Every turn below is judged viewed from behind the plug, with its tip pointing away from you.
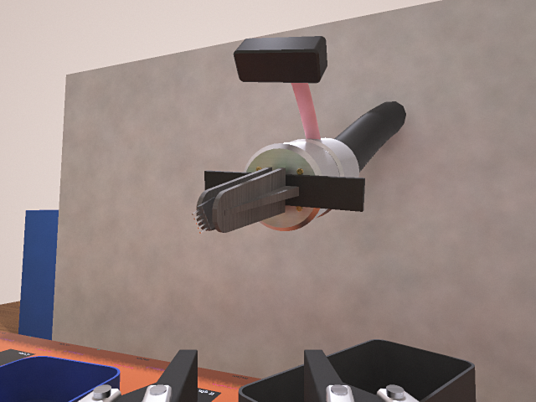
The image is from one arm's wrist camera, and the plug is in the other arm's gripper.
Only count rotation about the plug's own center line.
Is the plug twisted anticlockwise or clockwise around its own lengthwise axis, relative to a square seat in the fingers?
clockwise
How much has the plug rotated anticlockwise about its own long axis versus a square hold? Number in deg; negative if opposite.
-19
